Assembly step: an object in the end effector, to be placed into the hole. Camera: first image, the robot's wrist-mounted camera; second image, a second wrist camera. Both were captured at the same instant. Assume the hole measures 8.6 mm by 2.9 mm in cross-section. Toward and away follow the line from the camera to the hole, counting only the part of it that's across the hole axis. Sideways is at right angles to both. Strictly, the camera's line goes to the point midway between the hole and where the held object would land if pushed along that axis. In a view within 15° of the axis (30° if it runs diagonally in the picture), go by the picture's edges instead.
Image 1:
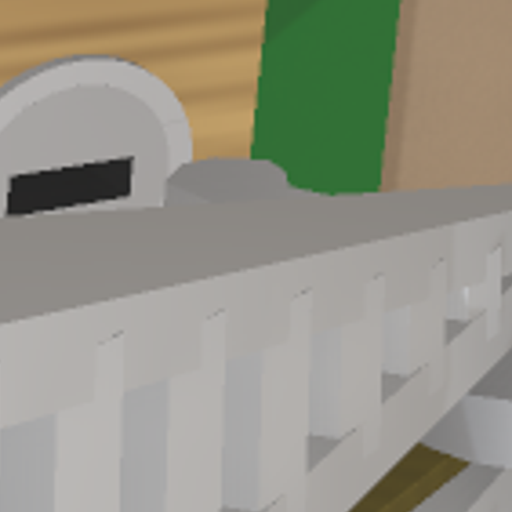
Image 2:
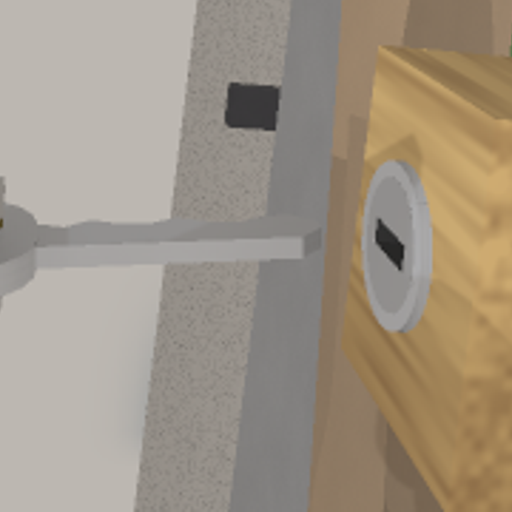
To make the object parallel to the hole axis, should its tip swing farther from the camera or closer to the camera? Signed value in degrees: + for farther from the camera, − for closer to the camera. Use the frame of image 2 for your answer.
+2

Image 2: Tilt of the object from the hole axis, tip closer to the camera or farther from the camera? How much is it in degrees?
Closer, 2°
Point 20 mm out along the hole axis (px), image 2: (211, 233)
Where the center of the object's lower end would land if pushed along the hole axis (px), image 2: (369, 236)

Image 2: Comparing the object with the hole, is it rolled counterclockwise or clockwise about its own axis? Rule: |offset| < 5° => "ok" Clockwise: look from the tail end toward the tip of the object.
ok
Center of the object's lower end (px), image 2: (318, 233)
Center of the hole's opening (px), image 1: (70, 186)
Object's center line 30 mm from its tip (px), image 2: (53, 243)
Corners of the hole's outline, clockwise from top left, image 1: (9, 176), (133, 156), (129, 196), (5, 218)
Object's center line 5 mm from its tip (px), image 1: (235, 193)

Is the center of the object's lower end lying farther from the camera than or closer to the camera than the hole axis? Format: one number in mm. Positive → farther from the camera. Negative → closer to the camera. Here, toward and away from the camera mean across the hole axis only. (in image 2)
+6.3

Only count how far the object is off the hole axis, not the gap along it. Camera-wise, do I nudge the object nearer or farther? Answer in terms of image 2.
nearer
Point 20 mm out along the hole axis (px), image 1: (210, 287)
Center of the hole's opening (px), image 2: (389, 243)
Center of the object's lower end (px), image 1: (199, 177)
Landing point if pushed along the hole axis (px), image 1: (158, 150)

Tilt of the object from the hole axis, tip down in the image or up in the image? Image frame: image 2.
Up

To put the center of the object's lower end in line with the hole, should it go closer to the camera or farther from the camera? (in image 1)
Closer

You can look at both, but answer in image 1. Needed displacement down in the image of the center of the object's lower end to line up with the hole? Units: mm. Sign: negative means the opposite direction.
+5.0

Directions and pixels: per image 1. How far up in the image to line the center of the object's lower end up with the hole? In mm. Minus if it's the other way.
-5.0
